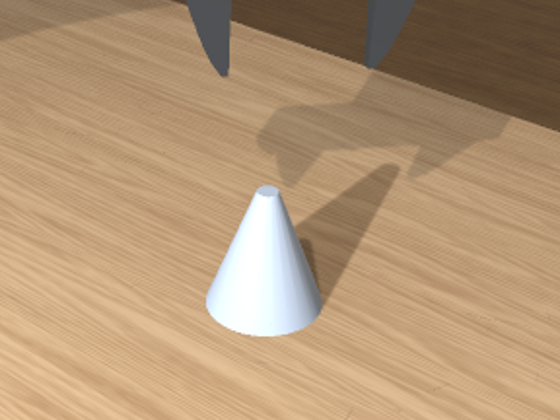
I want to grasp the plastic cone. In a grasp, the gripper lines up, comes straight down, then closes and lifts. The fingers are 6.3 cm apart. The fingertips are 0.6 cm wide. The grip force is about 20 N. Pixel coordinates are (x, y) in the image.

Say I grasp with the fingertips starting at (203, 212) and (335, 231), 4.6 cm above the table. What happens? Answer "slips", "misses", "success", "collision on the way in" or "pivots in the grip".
success
